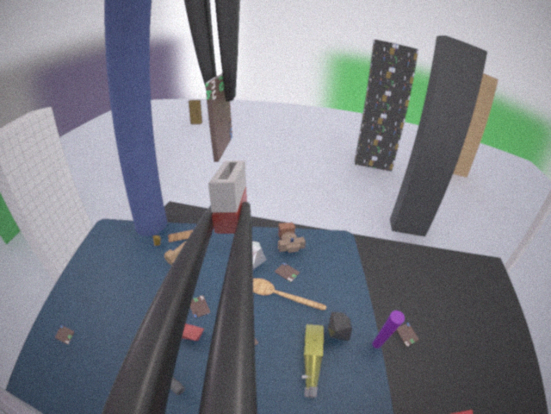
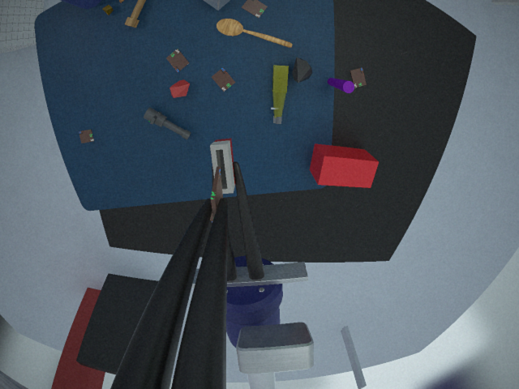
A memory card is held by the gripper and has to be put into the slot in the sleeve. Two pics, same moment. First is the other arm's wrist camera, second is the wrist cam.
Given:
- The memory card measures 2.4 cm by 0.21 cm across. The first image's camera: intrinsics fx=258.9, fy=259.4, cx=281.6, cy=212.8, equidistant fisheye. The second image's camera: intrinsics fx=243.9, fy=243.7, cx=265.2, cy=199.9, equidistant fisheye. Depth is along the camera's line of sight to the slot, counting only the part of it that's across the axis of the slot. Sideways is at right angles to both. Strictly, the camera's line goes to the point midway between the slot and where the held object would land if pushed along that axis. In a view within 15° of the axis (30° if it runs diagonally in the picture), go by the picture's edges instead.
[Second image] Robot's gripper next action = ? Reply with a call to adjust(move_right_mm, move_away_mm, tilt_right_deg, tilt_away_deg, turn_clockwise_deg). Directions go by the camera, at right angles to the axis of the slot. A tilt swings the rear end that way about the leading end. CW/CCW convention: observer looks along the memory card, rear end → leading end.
adjust(-2.7, -4.8, -8, -11, -4)
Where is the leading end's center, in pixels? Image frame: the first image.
(224, 148)
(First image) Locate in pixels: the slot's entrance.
(228, 169)
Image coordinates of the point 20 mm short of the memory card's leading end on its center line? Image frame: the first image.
(220, 105)
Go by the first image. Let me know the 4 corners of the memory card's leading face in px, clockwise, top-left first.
(228, 137), (232, 137), (218, 162), (213, 162)
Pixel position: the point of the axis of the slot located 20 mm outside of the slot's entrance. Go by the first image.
(225, 127)
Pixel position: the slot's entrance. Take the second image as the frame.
(221, 169)
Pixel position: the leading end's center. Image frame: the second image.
(220, 183)
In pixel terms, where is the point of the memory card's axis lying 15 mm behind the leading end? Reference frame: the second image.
(218, 198)
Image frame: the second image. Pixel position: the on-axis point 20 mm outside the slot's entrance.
(216, 179)
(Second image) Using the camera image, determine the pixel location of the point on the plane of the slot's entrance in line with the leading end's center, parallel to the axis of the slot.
(222, 178)
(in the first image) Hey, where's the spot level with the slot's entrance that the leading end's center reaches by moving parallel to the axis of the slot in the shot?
(225, 173)
